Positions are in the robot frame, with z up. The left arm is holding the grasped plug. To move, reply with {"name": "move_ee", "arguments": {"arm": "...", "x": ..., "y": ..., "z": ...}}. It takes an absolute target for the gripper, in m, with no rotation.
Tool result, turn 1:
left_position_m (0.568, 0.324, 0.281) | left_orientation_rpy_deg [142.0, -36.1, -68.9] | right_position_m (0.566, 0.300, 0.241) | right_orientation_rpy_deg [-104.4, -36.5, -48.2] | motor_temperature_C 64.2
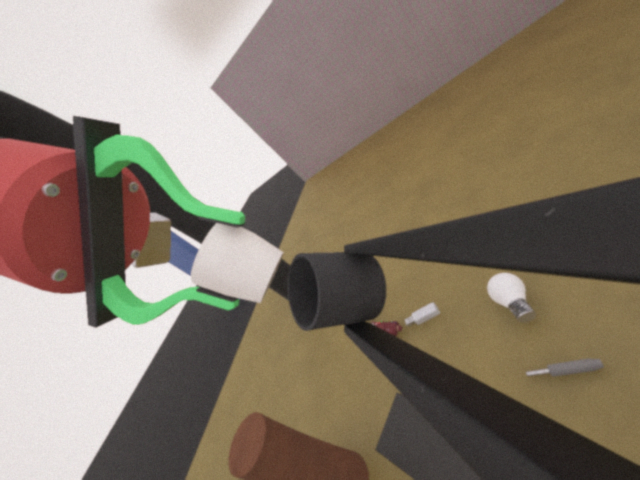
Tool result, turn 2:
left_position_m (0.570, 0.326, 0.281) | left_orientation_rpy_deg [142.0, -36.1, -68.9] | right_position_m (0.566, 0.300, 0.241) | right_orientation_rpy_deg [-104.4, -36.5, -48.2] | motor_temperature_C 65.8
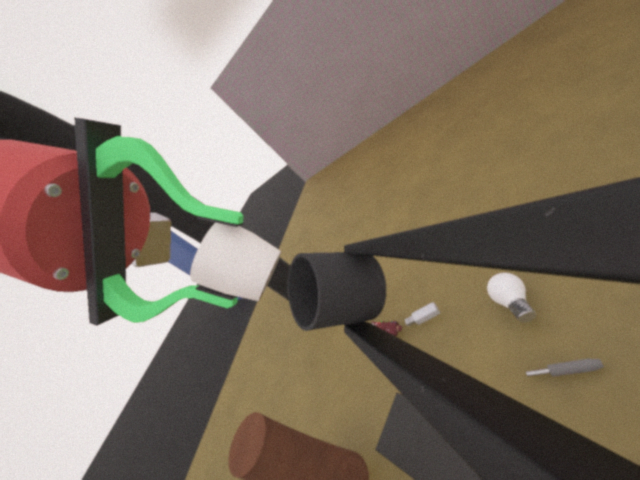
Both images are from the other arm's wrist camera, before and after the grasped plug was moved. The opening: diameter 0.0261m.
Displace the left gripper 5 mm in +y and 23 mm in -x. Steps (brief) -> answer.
Now at (0.570, 0.326, 0.281)
Move by (-0.023, 0.005, 0.000)
x: 0.570 - 0.023 = 0.547
y: 0.326 + 0.005 = 0.331
z: 0.281 + 0.000 = 0.281
Answer: {"name": "move_ee", "arguments": {"arm": "left", "x": 0.547, "y": 0.331, "z": 0.281}}

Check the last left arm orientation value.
[142.0, -36.1, -68.9]
